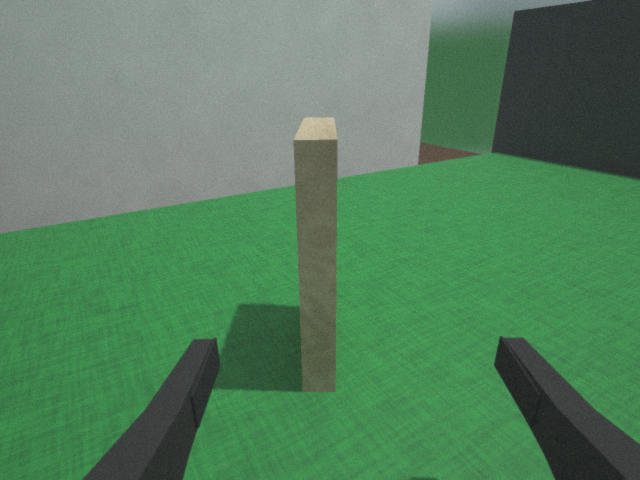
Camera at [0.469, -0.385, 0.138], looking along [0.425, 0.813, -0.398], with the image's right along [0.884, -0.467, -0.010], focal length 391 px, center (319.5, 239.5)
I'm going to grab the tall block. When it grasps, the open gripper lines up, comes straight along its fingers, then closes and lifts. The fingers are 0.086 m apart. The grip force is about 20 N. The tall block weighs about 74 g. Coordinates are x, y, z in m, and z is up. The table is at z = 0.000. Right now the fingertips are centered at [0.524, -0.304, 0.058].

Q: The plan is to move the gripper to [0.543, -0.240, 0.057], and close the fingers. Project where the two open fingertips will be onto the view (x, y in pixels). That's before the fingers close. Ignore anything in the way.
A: [225, 260] and [410, 259]

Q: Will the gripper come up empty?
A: No.
